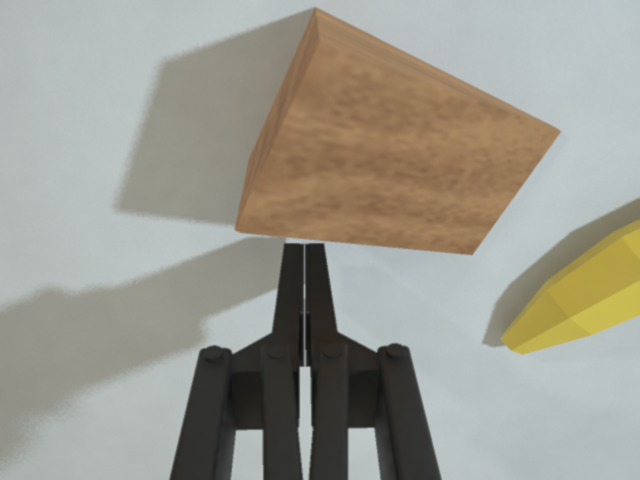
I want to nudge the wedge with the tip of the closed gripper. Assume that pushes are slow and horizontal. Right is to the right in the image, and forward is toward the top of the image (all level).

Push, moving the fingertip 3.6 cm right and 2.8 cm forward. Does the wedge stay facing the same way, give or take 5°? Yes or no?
No
